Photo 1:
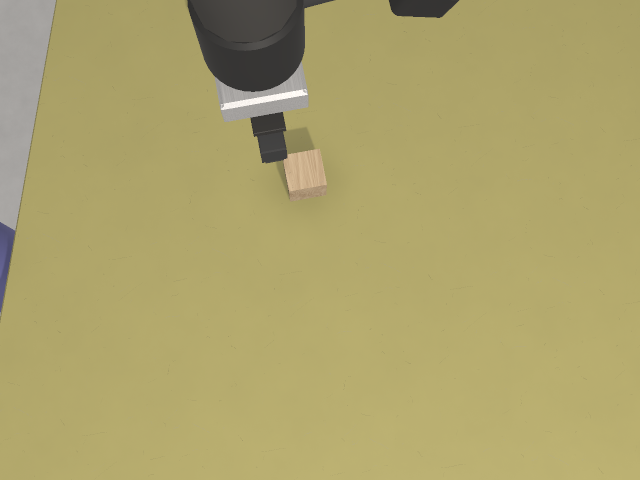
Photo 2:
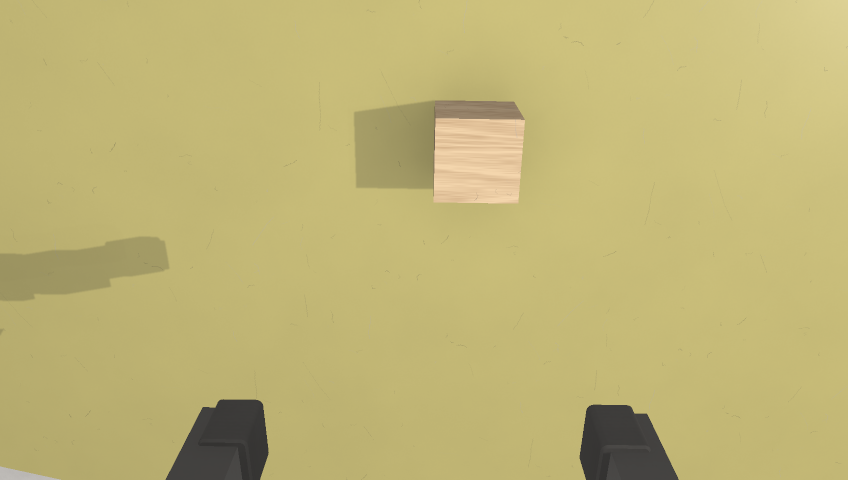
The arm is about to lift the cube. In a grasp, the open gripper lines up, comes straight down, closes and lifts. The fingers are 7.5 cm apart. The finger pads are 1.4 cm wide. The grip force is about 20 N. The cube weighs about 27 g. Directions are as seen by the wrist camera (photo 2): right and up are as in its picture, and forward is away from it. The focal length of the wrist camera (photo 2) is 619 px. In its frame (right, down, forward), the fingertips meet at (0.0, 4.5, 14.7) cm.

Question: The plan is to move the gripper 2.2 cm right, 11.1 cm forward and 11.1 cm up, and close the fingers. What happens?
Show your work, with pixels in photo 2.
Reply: Open fingertips: (385, 81) and (565, 83)
Their height above the table: 1.8 cm
Way in: clear.
Between the pads: nothing. They close 0.4 cm to the side of it.
Answer: The fingers miss it, and close on air.

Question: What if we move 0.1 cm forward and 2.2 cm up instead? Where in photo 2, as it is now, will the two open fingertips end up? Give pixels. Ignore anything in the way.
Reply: (267, 334) and (581, 338)

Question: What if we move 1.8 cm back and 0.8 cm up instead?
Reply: (244, 416) and (604, 421)

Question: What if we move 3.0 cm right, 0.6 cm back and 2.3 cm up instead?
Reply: (392, 333) and (721, 337)

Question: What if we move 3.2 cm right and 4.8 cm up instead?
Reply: (399, 225) and (715, 229)
